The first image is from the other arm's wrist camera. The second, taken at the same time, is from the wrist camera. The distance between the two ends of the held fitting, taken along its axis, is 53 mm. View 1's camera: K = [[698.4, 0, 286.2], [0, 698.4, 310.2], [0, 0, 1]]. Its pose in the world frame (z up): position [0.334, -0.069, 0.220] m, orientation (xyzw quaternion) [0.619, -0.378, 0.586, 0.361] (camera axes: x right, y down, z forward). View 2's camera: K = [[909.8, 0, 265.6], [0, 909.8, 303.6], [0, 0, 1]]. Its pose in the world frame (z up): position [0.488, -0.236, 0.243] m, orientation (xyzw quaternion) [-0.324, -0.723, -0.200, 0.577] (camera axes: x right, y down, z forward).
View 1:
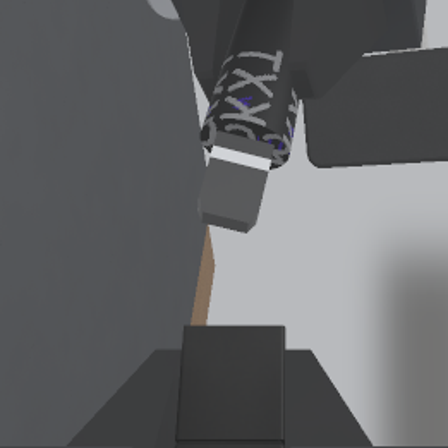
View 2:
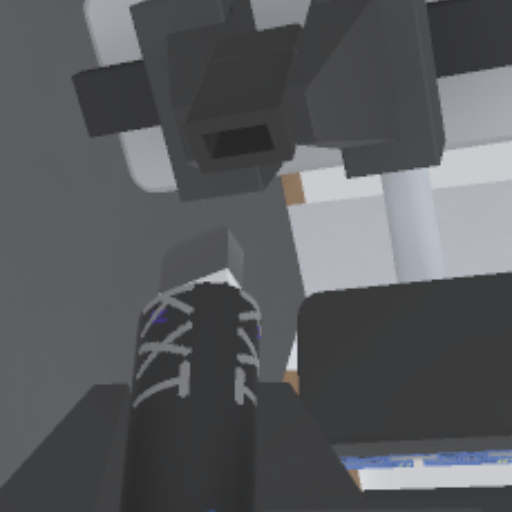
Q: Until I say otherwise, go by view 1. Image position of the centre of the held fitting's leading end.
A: [224, 222]
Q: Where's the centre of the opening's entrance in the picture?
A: [236, 338]
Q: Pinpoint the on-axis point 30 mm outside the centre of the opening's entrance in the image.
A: [241, 178]
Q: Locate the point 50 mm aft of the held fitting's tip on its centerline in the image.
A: [279, 10]
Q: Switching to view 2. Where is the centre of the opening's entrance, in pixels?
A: [238, 142]
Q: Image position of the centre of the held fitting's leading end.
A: [203, 242]
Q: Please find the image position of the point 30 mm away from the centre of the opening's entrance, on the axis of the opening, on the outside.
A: [196, 280]
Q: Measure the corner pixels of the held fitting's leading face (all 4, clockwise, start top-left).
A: [174, 243], [222, 223], [233, 240], [185, 259]
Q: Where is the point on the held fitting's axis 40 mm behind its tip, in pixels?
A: [188, 482]
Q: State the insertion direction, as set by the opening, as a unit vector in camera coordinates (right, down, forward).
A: [0.15, -0.70, 0.70]
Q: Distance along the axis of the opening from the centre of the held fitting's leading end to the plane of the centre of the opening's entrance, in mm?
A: 19.2 mm
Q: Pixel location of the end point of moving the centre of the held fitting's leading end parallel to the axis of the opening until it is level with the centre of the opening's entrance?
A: [229, 159]
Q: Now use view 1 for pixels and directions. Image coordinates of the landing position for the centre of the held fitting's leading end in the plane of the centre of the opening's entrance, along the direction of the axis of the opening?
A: [219, 330]
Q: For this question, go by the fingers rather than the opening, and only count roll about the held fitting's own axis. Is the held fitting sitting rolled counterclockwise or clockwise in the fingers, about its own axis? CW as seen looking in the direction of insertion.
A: counterclockwise
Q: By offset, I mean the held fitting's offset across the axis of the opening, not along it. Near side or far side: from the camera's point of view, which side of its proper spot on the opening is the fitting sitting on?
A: Near side
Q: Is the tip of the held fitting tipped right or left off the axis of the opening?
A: left
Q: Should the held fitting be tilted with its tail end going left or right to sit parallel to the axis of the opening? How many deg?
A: left, 10°
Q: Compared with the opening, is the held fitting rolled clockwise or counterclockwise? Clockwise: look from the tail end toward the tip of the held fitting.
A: counterclockwise
